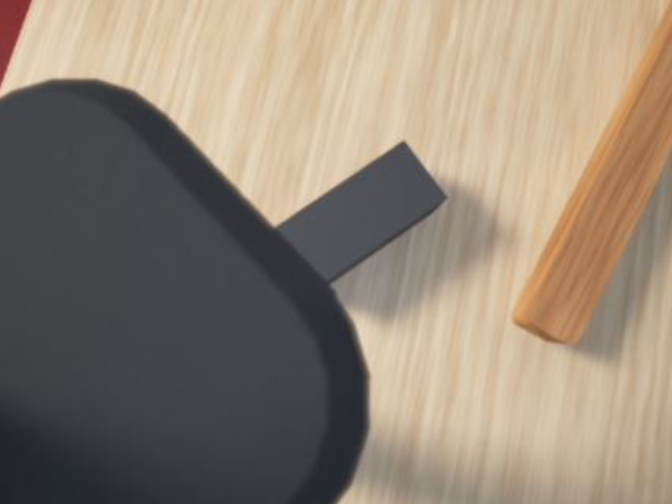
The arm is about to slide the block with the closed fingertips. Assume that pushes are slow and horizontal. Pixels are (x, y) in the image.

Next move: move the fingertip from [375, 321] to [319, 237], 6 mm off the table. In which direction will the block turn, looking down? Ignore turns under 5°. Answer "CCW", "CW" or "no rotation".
CW
